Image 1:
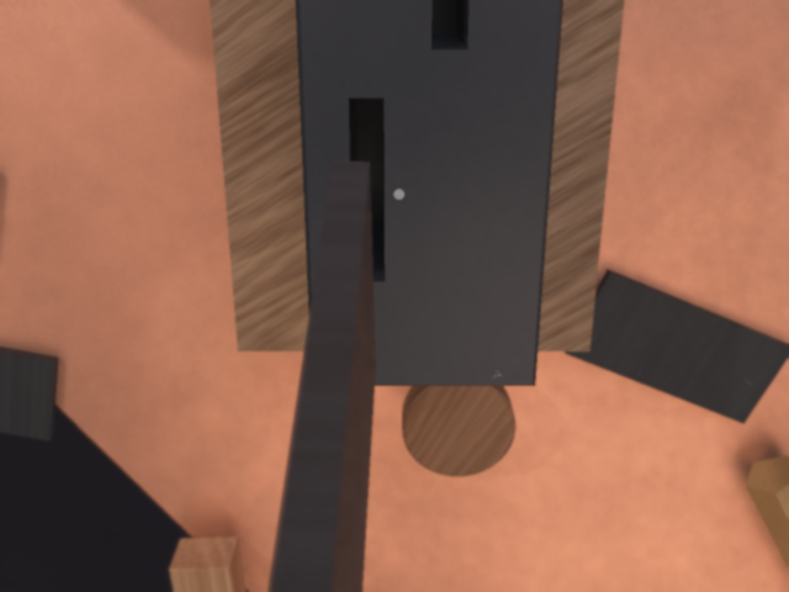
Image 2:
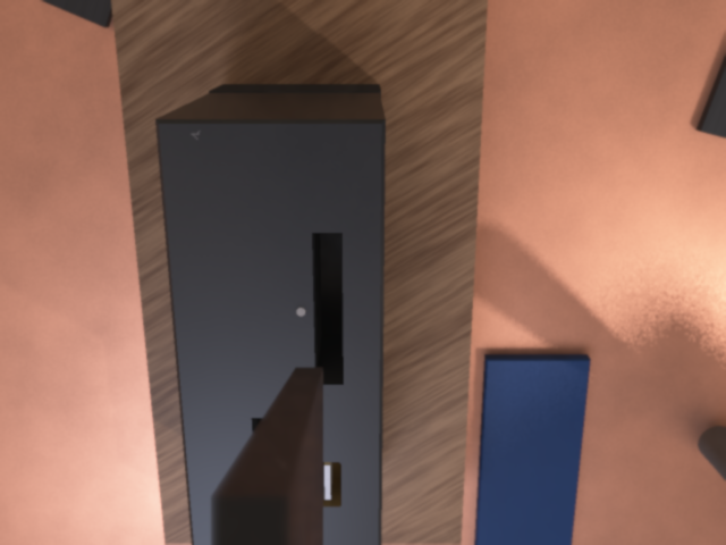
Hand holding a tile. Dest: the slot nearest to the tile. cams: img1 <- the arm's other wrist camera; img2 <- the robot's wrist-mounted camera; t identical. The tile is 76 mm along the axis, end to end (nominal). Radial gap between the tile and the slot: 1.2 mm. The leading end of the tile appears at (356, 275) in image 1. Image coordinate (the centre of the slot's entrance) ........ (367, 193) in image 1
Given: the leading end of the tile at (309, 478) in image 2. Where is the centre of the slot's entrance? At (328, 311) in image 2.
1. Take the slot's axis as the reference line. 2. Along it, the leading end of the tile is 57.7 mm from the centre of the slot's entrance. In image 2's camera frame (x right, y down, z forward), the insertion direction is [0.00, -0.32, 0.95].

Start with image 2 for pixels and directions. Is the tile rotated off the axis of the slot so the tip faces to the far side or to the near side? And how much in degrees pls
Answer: 20° to the far side
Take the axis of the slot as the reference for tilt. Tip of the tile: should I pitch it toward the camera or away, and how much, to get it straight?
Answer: Toward, 20°
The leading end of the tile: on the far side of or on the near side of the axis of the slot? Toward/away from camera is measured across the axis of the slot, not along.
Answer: far side
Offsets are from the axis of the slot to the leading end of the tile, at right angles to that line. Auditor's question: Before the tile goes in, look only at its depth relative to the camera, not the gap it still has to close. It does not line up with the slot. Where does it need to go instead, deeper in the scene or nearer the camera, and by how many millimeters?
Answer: Nearer the camera, 5 mm
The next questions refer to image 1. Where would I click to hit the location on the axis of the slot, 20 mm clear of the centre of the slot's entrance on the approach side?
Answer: (364, 224)
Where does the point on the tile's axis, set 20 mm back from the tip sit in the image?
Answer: (345, 397)
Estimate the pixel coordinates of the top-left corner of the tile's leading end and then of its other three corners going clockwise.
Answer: (332, 160), (369, 160), (376, 368), (345, 367)
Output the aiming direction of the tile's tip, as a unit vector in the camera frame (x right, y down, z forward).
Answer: [0.03, -0.67, 0.74]
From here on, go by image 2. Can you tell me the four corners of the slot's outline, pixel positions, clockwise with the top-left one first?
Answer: (311, 232), (342, 232), (343, 385), (315, 385)
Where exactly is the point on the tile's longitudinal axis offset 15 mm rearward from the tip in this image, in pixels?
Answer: (304, 505)
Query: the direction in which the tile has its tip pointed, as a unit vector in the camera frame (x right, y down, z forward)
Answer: [-0.03, 0.03, 1.00]
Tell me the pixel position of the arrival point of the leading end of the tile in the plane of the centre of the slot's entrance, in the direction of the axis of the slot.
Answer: (326, 331)
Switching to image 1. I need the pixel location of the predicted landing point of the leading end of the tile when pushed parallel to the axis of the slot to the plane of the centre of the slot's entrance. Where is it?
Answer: (369, 168)
